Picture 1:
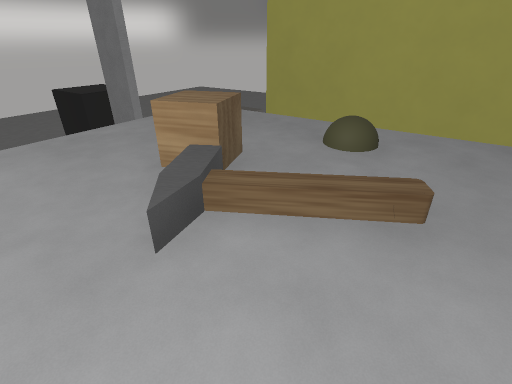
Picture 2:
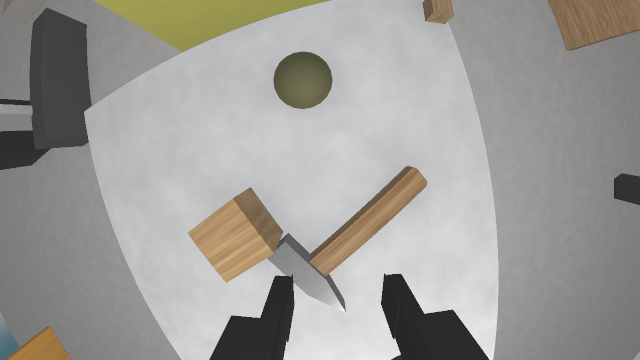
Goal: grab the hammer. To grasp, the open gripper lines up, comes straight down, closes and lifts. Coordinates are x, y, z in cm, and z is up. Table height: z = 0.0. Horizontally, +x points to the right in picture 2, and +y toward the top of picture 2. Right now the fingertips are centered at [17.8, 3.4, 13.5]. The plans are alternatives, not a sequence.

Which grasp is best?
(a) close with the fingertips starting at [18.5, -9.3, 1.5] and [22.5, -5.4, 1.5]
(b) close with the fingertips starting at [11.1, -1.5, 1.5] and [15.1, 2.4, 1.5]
(b)

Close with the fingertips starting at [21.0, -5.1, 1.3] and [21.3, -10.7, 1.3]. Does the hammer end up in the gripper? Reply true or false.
false

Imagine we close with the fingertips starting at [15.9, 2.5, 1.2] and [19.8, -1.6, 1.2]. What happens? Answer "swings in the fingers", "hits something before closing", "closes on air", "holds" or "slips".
holds

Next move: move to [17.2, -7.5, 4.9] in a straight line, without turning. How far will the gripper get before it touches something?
All the way

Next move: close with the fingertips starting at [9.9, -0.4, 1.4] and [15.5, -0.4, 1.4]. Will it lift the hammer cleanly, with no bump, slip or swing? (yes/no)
no

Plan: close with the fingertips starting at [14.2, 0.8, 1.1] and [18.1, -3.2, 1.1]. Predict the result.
A finger hits the hammer on the way in.

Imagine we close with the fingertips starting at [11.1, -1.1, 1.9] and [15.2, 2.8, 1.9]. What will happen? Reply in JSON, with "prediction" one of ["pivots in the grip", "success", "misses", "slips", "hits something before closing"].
{"prediction": "success"}

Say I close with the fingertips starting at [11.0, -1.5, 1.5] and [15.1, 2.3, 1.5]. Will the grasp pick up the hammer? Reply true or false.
true

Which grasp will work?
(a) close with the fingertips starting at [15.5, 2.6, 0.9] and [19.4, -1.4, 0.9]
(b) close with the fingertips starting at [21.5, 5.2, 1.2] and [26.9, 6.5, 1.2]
(a)

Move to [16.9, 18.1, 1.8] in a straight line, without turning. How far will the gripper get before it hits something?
About 17.4 cm

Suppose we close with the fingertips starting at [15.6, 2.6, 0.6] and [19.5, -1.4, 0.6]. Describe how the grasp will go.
It's held firmly, and lifts cleanly.

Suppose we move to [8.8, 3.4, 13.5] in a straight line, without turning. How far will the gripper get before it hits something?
All the way
